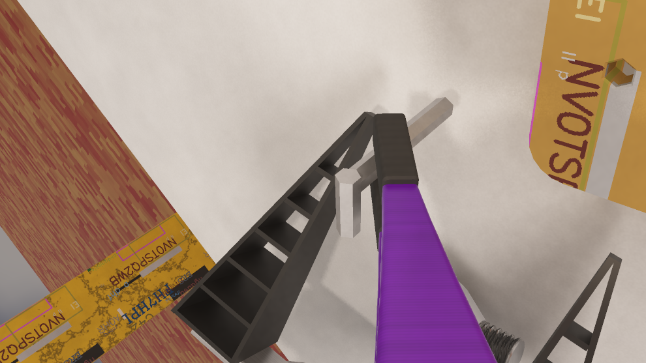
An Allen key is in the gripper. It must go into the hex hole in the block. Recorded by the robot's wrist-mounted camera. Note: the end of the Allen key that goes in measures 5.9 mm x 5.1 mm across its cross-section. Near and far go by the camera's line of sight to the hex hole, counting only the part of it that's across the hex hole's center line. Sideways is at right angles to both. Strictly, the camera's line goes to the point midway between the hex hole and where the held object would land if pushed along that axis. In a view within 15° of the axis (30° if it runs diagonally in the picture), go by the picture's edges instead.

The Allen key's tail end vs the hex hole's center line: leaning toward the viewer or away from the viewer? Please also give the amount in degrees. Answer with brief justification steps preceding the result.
Leading end at (445, 105)
30 mm back along its center line: (376, 162)
If it were straight, that would be at (375, 158)
The difference has a component of 2.8 px away from the viewer
At about 2.81 px/mm, that's 2.8 / 2.81 = 1.0 mm
Its tail end leans asin(1.0 / 30) = 2° that way, so its leading end points toward the viewer
Answer: Away, 2°
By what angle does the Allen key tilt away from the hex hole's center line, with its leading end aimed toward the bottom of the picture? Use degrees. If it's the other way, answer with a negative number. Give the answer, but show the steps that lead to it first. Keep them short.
Leading end at (445, 105)
30 mm back along its center line: (376, 162)
If it were straight, that would be at (375, 158)
The difference has a component of 3.3 px toward the bottom of the picture
At about 4.25 px/mm, that's 3.3 / 4.25 = 0.8 mm
Its tail end leans asin(0.8 / 30) = 2° that way, so its leading end points toward the top of the picture
Answer: -2
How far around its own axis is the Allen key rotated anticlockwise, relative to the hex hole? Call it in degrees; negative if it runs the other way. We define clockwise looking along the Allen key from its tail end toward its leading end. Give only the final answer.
-5
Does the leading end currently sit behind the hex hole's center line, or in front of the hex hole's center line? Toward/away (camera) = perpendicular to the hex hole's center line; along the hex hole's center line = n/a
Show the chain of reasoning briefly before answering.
Leading end at (445, 105), hex hole at (618, 74)
Gap along the axis ≈ 7.4 mm
Pushed straight in, it lands at (459, 94)
Its miss has a component of 128.8 px away from the viewer
Scale that way ≈ 3.63 px/mm
Offset = 128.8 / 3.63 = 35.5 mm
Answer: Behind
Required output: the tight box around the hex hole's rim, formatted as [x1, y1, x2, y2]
[603, 60, 633, 87]
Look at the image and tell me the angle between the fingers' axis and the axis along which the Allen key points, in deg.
42°
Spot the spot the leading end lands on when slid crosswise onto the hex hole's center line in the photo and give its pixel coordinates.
(605, 87)
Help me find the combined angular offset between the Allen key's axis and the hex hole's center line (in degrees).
2°
